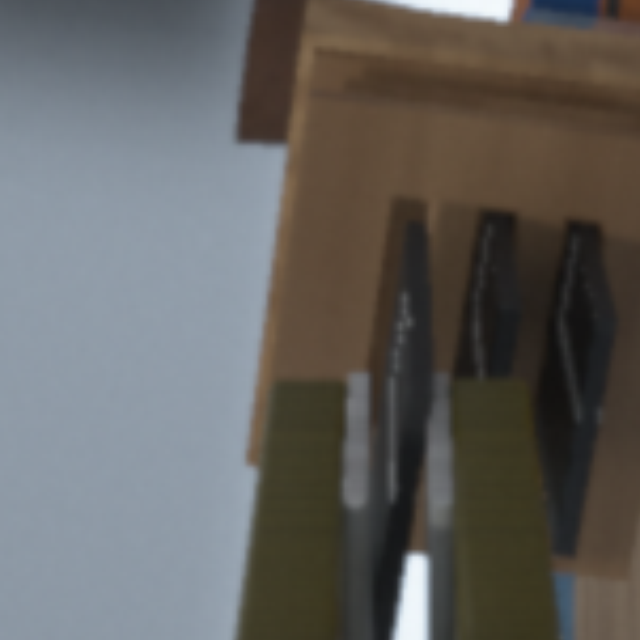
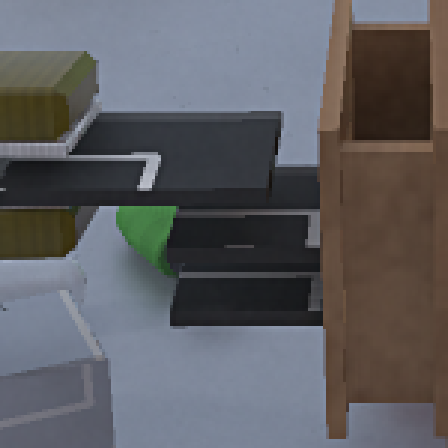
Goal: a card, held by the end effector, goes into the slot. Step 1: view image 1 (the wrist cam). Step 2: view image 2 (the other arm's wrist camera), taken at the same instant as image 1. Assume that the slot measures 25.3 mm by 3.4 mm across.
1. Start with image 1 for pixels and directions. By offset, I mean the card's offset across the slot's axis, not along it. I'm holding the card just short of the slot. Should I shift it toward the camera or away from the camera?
I should shift it away from the camera.
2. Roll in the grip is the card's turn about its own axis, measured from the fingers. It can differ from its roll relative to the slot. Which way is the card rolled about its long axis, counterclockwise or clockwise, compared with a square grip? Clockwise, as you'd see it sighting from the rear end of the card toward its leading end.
clockwise
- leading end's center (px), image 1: x=400, y=335
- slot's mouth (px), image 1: x=395, y=318
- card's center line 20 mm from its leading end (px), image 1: x=400, y=445
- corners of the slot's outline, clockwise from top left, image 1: x=396, y=199, x=430, y=203, x=395, y=433, x=362, y=429
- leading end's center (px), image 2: x=275, y=155
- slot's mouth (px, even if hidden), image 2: x=328, y=148
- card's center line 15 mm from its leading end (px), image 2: x=154, y=156
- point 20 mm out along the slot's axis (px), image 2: x=167, y=149
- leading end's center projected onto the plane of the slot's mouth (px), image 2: x=328, y=155
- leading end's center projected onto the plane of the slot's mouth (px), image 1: x=400, y=305
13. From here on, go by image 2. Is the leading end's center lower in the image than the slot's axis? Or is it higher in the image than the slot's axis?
lower
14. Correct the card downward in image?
No
